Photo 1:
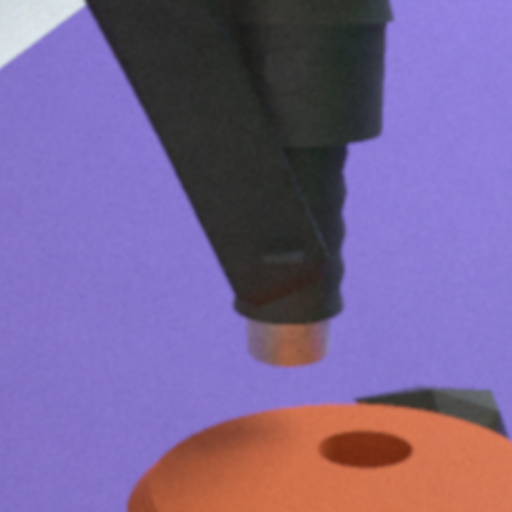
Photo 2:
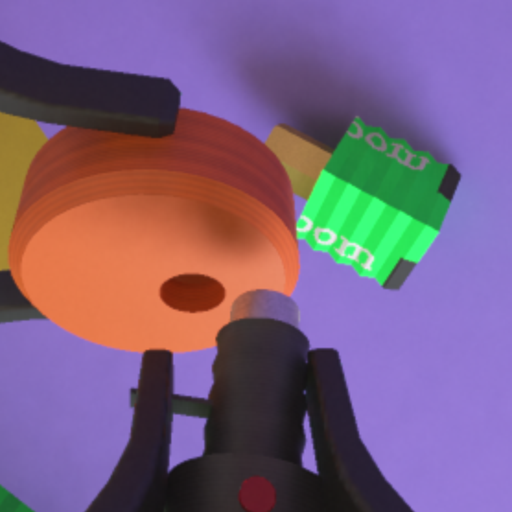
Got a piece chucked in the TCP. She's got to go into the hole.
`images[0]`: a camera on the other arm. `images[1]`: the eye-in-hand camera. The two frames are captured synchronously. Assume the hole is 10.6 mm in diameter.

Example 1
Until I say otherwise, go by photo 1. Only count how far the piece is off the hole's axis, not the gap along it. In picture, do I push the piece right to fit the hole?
Yes
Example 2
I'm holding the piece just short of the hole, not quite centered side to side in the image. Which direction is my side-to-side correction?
Rightward.
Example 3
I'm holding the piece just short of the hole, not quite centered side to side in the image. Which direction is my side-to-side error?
Leftward.
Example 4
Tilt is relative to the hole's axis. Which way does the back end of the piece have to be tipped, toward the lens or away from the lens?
Away from the lens
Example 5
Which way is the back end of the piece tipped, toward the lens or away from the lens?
Toward the lens
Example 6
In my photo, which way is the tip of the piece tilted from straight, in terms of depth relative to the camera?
Away from the camera
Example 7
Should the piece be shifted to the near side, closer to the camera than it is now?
Yes
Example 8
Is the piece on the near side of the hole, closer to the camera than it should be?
No
